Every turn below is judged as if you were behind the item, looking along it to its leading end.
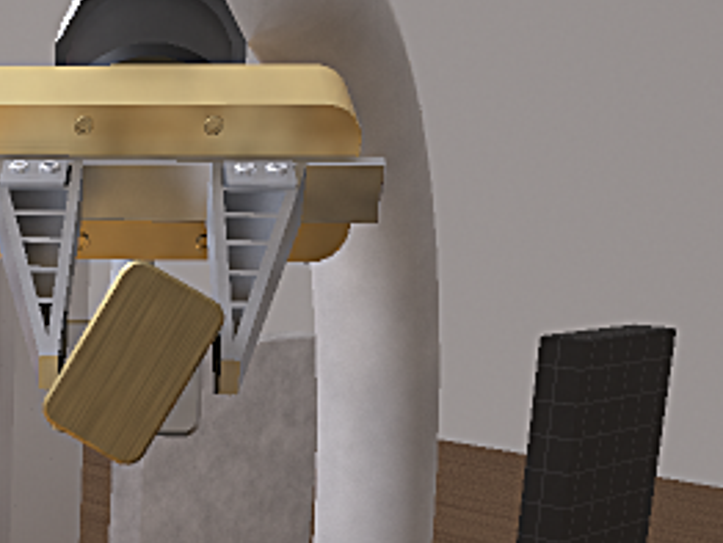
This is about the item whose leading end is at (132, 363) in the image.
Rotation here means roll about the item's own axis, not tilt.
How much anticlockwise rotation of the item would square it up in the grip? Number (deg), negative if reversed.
-28.5
